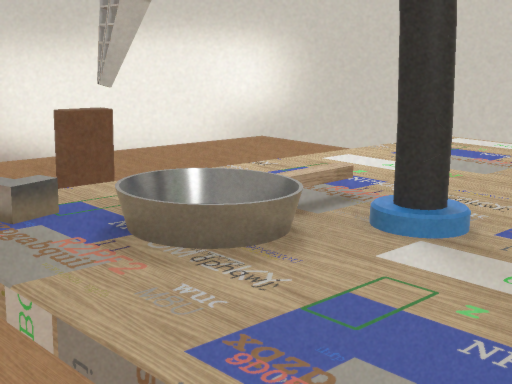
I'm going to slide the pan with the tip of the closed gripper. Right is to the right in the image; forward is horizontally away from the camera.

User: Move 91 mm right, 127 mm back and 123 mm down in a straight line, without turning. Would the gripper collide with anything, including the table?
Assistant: Yes
